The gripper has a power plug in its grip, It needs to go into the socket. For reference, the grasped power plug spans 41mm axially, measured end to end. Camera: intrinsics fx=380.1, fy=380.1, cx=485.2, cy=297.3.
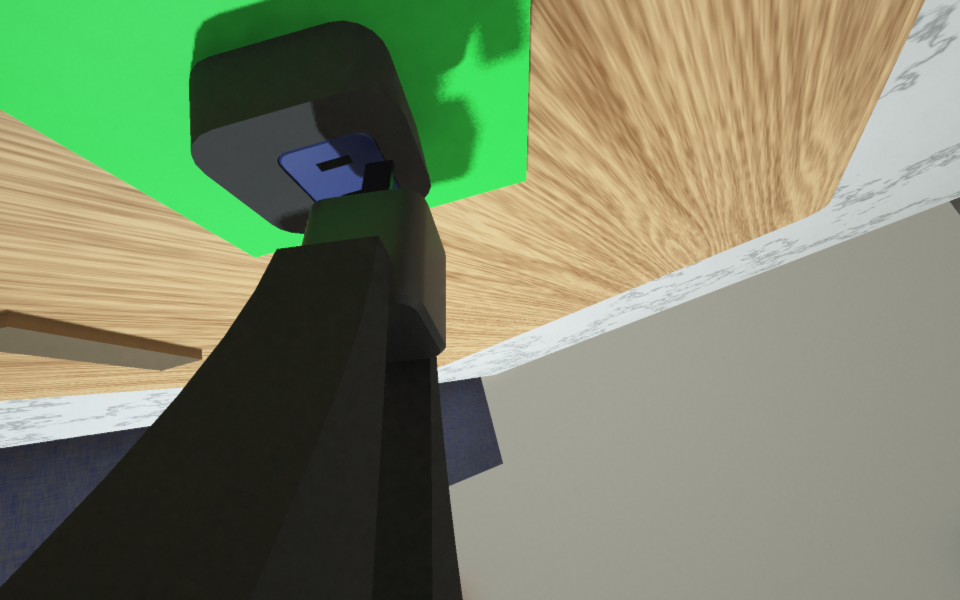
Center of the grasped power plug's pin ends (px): (390,184)
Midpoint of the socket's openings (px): (347,179)
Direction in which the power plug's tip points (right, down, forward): [-0.05, -0.85, 0.52]
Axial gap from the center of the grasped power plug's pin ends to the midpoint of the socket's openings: 3.8 mm
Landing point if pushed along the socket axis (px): (387,171)
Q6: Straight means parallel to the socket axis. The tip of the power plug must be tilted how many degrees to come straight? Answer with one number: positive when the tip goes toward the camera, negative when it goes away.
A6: +11°
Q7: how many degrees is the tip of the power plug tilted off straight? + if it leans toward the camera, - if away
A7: -11°
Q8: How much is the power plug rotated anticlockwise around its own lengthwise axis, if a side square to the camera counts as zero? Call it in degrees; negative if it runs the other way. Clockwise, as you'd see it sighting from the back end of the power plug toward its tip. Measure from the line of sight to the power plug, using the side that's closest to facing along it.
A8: 24
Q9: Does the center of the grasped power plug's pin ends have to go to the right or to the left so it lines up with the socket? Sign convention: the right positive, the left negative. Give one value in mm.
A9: -9.7
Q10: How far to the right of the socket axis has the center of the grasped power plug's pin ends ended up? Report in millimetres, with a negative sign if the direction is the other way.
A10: 9.7
